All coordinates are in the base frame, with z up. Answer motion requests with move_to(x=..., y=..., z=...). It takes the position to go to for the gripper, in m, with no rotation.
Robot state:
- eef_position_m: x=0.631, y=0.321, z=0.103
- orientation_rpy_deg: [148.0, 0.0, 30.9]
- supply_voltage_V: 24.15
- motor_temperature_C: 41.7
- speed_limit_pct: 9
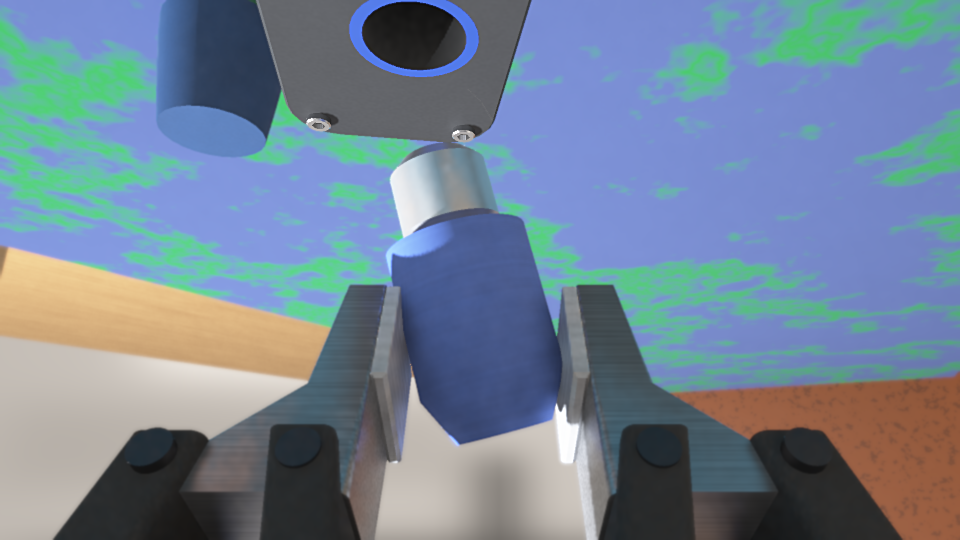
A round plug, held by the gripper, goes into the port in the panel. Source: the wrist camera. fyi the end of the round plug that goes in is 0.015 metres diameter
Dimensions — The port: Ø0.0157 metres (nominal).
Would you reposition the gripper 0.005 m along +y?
move_to(x=0.631, y=0.326, z=0.103)
